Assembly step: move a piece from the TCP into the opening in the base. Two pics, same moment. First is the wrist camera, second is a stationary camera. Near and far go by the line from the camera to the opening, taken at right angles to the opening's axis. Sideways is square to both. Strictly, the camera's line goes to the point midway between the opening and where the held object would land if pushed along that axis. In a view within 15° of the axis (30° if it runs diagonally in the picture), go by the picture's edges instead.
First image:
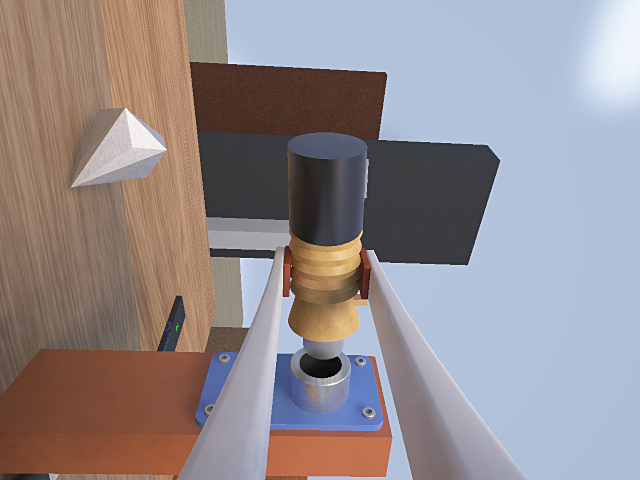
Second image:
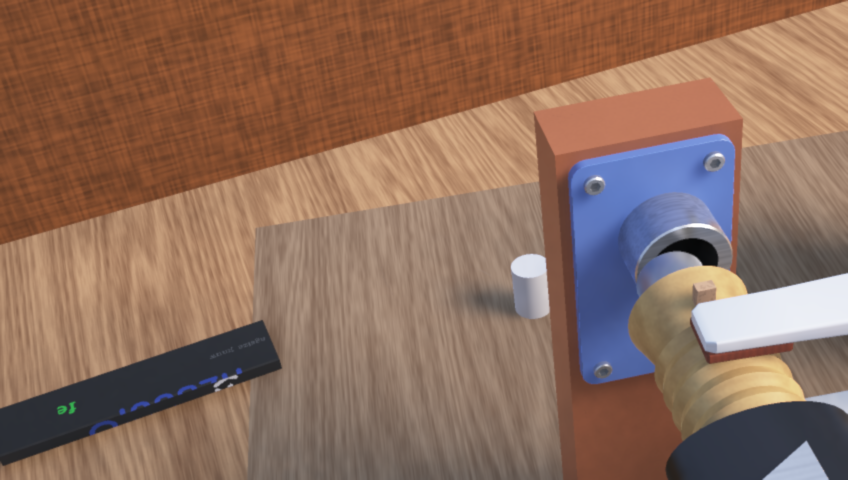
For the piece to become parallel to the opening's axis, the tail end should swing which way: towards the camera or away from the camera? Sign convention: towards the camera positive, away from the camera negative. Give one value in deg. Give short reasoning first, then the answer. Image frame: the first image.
If it were straight, the piece would be seen about 52° from end-on
It's seen about 52° from end-on
Its tail end leans 52 - 52 = 0°
Final answer: 0
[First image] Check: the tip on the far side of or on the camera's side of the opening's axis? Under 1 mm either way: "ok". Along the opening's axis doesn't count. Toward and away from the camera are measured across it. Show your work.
The first image: tip at (323,346), opening at (320,363)
The second image: tip at (668,277), opening at (684,266)
Let g be the gap along the axis, d the offset away from the first image's camera, and s the offset to the right in the first image
s ≈ 0.7 mm
In the first image it looks 6.6 mm out along the axis: 0.76 g + 0.65 d = 6.6
In the second image it looks 0.4 mm out along the axis: 0.68 g - 0.34 d - 0.65 s = 0.4
Solving: g = 4.0 mm, d = 5.5 mm
Final answer: Far side
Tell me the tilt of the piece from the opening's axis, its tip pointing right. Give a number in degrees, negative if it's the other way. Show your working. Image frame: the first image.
Tip at (323,346)
50 mm back along its center line: (325,234)
If it were straight, that would be at (331,234)
The difference has a component of 5.6 px left
At about 2.79 px/mm, that's 5.6 / 2.79 = 2.0 mm
Its tail end leans asin(2.0 / 50) = 2° that way, so its tip points right
Final answer: 2
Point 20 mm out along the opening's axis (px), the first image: (323,321)
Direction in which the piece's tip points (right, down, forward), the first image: [-0.01, 0.91, 0.42]
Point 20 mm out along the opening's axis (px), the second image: (714,318)
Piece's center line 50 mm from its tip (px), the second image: (750,432)
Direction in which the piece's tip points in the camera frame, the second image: [-0.16, -0.60, 0.78]
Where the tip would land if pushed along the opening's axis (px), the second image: (663,267)
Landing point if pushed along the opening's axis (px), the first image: (322,354)
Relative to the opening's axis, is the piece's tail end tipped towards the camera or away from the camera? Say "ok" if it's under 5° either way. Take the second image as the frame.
ok
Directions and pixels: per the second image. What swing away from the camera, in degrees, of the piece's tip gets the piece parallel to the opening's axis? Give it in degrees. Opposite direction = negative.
2
